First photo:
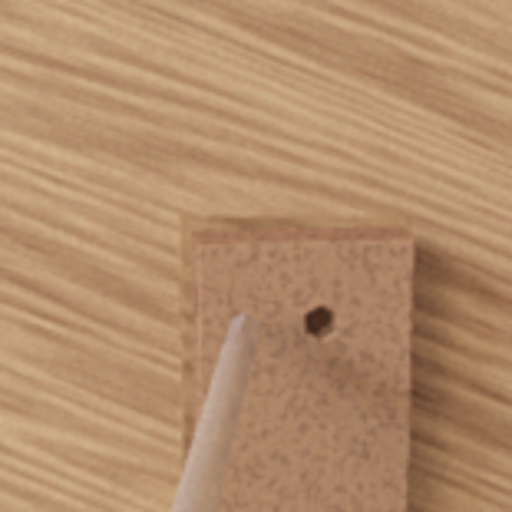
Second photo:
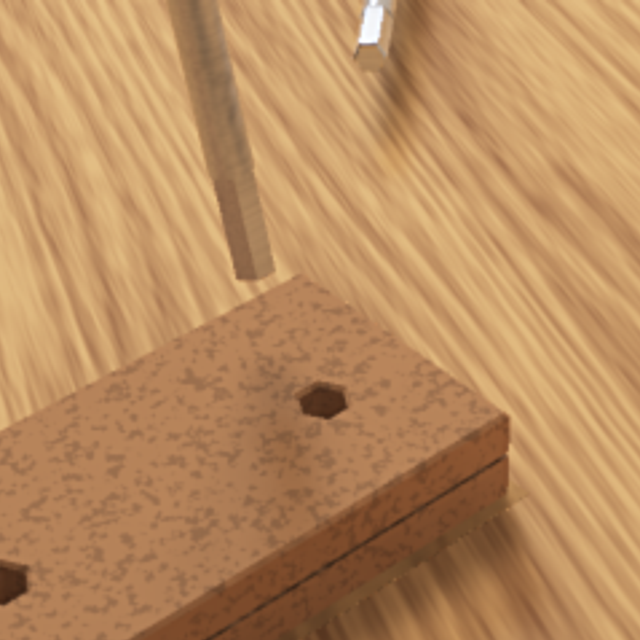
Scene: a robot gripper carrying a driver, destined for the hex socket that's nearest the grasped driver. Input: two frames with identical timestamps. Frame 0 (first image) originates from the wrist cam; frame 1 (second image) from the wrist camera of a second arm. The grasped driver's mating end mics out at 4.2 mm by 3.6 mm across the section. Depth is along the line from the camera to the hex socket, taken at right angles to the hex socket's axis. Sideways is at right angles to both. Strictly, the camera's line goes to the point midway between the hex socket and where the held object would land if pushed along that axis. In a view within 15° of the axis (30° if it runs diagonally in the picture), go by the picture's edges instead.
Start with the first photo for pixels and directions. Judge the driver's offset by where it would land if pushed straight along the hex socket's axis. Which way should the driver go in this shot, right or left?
It should go right.

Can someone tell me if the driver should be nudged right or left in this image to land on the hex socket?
It should be nudged right.

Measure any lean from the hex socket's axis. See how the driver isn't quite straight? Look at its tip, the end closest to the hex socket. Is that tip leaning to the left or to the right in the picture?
Right

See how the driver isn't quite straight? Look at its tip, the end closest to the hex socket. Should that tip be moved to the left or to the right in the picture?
Left

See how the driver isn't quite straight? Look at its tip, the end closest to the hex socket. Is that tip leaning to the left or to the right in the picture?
Right

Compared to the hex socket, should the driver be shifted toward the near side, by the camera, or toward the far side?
Toward the far side, 6 mm.

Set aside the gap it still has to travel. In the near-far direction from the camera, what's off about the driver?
It's too near the camera.
